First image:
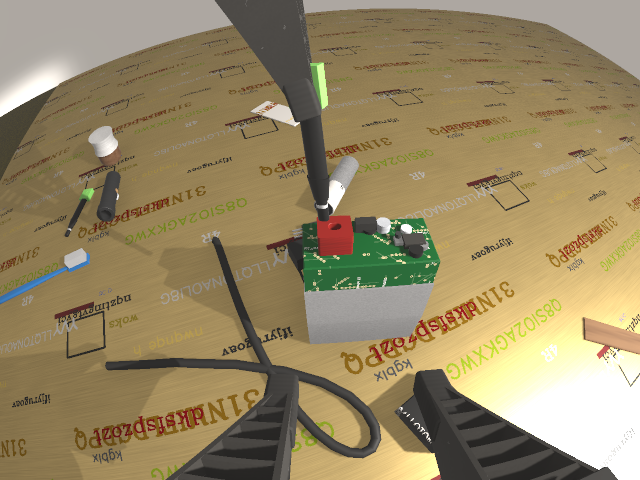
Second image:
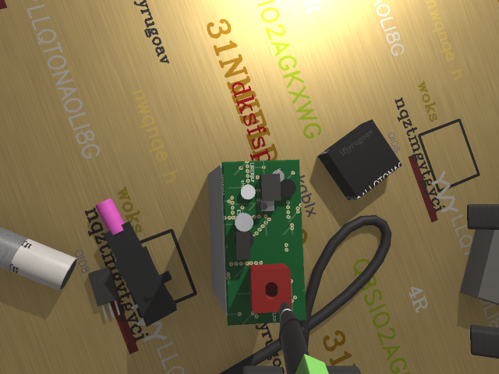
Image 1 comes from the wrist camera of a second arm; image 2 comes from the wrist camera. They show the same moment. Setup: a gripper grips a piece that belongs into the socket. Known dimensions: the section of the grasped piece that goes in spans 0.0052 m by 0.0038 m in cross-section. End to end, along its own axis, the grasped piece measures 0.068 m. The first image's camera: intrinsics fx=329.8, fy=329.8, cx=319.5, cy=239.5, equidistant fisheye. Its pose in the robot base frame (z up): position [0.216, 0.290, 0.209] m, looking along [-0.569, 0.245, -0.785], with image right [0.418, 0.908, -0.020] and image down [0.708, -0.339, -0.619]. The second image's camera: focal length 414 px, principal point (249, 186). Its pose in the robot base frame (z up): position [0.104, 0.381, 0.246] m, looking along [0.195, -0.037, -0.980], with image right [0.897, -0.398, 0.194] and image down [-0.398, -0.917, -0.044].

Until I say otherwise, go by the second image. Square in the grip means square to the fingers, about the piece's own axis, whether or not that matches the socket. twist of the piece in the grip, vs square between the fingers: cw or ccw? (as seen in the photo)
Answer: cw
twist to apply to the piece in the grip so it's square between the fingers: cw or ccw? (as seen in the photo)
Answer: ccw
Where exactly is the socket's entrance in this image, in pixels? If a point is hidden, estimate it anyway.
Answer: (271, 290)
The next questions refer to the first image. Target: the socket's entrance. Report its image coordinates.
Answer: (334, 226)
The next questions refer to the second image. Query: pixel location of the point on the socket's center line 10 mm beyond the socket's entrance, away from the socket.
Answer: (274, 296)
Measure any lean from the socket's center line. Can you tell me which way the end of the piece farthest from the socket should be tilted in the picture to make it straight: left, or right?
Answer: Right
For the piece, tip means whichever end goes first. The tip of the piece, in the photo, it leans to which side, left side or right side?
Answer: right
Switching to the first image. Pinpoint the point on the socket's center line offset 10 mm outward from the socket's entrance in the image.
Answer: (334, 209)
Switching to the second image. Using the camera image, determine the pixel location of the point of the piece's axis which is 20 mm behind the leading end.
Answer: (289, 330)
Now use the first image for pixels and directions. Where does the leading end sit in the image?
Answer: (323, 218)
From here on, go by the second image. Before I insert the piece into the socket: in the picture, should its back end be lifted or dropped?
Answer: Lifted
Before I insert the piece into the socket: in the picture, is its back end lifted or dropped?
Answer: Dropped
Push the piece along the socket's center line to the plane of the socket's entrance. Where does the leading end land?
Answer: (281, 303)
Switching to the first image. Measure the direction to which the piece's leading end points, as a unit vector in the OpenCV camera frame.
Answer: [0.11, 0.75, 0.65]
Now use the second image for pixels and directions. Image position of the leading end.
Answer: (284, 308)
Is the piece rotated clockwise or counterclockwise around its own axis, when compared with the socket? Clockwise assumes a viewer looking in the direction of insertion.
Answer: Clockwise
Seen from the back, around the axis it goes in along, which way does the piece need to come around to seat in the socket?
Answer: Counterclockwise
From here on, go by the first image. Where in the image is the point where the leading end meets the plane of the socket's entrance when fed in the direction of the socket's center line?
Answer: (324, 232)
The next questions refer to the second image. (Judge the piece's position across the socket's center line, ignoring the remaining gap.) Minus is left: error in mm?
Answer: 3.7 mm
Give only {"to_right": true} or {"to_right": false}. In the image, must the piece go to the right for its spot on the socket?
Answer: {"to_right": false}
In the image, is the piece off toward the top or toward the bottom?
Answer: Bottom
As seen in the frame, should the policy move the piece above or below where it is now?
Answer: Above
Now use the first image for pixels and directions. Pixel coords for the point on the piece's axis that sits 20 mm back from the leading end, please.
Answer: (318, 180)
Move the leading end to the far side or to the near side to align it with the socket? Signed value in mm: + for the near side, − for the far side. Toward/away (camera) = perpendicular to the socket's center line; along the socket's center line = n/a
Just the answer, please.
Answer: -3.9
